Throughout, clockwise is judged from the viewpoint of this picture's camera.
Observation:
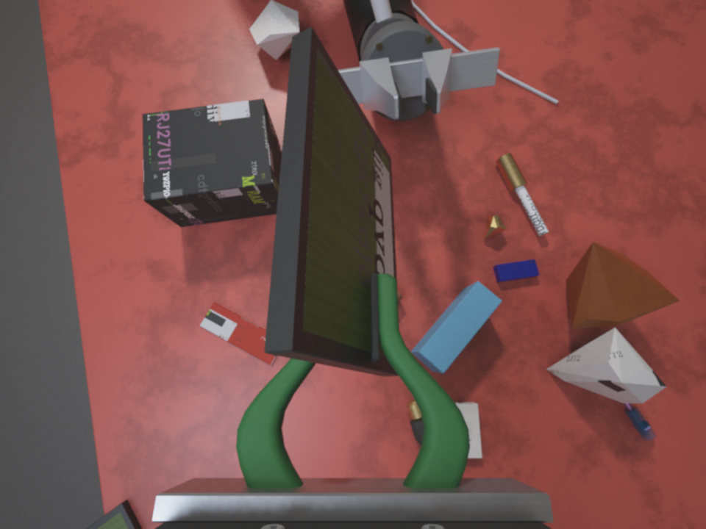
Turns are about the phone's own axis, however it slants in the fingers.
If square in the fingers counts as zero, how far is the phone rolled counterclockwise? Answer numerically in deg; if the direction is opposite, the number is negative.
26
